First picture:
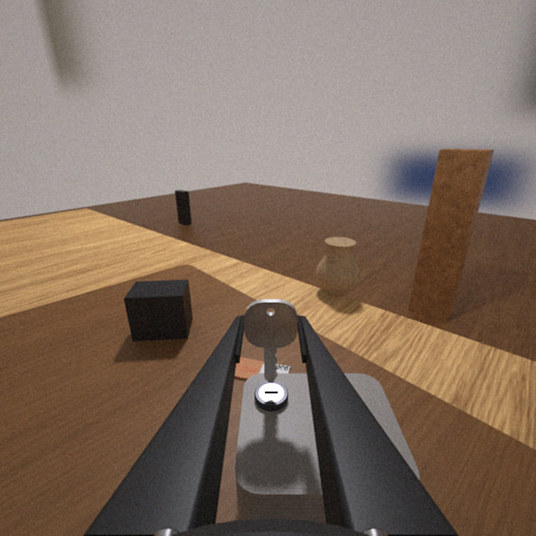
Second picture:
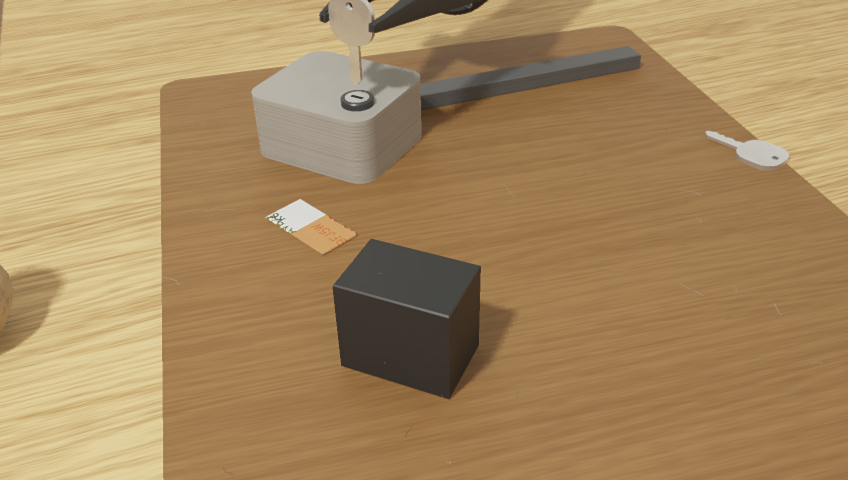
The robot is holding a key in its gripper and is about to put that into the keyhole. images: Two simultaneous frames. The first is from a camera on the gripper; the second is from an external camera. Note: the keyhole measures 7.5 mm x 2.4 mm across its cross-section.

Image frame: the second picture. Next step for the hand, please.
It's lined up and straight, so push it straight in.
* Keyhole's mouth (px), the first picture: [271, 392]
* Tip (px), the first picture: [271, 381]
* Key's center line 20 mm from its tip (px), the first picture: [271, 350]
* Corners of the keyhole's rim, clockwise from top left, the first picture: [264, 390], [278, 390], [278, 394], [264, 394]
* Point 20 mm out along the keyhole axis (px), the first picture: [271, 362]
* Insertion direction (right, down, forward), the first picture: [0.00, 0.92, 0.39]
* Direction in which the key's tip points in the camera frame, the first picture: [0.01, 0.92, 0.39]
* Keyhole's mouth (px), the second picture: [357, 97]
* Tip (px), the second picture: [356, 84]
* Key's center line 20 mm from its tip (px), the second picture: [353, 48]
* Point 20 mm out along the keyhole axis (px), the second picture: [354, 62]
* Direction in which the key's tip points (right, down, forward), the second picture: [0.01, 0.80, 0.60]
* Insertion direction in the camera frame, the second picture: [0.02, 0.80, 0.60]
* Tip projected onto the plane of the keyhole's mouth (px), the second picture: [357, 97]
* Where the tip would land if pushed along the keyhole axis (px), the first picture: [271, 392]
